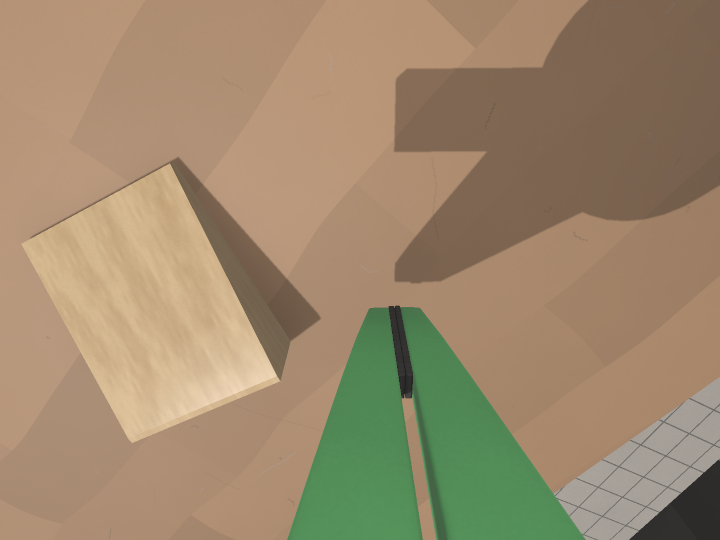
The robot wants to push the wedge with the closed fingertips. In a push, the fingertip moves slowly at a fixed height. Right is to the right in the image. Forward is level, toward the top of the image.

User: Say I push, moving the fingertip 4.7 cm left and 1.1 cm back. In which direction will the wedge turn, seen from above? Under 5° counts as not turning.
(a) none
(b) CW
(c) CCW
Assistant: b

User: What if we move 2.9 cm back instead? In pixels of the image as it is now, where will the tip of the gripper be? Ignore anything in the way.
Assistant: (391, 395)

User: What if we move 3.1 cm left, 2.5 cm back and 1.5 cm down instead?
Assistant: (298, 357)

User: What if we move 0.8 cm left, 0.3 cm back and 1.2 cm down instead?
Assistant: (366, 306)

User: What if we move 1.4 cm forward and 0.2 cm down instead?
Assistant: (395, 268)
